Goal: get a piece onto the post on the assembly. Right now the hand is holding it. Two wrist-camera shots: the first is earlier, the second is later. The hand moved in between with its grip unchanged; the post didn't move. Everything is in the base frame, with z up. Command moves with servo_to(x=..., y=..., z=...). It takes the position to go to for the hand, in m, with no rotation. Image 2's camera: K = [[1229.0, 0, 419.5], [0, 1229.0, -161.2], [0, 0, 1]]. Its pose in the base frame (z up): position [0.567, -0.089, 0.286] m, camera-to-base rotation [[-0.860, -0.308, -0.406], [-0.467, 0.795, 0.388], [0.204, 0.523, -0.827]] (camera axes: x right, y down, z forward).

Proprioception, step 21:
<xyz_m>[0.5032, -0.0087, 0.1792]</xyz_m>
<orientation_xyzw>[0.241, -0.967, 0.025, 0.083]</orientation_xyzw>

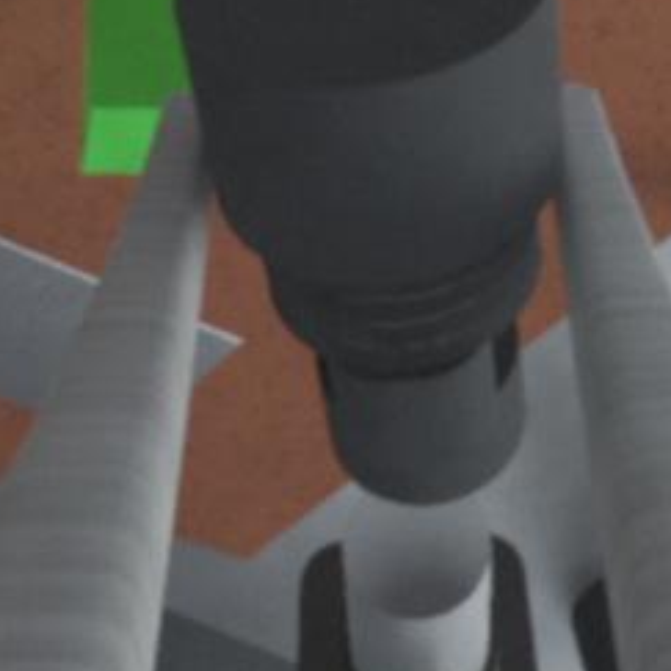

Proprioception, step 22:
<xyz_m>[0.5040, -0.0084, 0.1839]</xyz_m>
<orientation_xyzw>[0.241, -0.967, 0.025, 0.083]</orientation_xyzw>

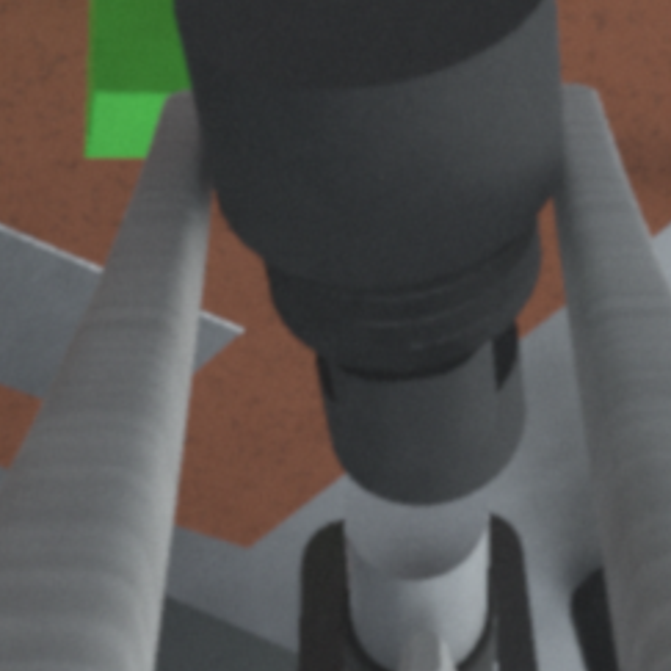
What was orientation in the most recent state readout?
[0.241, -0.967, 0.025, 0.083]

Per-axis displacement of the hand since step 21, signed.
[0.0008, 0.0003, 0.0047]

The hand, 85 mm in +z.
servo_to(x=0.5040, y=-0.0084, z=0.2689)
